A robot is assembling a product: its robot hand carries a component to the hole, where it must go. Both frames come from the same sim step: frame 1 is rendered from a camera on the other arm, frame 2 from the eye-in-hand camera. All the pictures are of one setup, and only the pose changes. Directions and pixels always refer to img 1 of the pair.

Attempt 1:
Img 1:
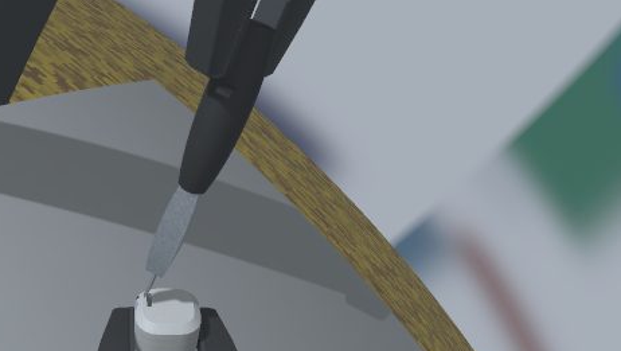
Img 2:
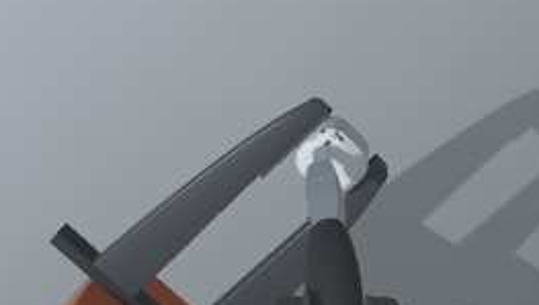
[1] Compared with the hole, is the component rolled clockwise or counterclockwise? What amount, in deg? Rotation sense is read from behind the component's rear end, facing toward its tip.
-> 25° clockwise

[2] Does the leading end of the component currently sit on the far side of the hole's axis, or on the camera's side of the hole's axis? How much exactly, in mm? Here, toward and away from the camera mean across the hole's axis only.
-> 0.1 mm to the camera's side

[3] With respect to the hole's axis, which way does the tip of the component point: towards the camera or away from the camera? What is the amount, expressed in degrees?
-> 1° away
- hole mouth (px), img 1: (149, 299)

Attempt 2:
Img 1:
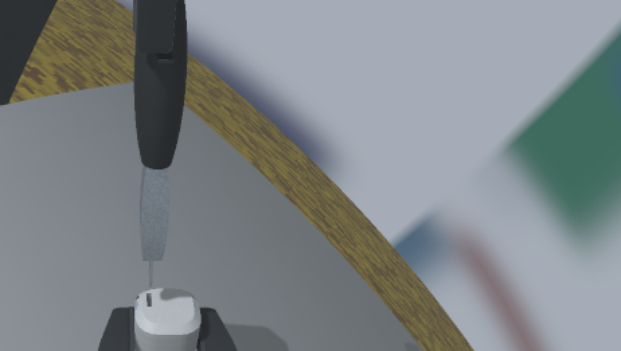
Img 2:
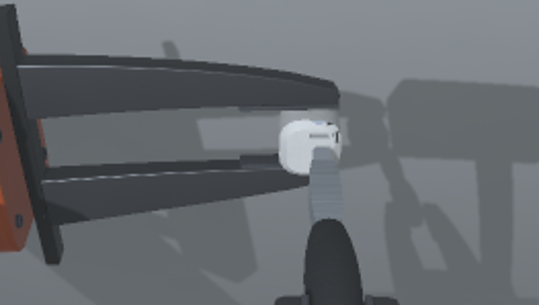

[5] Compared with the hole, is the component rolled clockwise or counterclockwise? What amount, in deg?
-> 0°

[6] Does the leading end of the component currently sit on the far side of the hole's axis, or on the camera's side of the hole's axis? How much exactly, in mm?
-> 0.0 mm

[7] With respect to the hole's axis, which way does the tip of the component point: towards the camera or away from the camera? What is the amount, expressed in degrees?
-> 0°
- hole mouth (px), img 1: (149, 299)
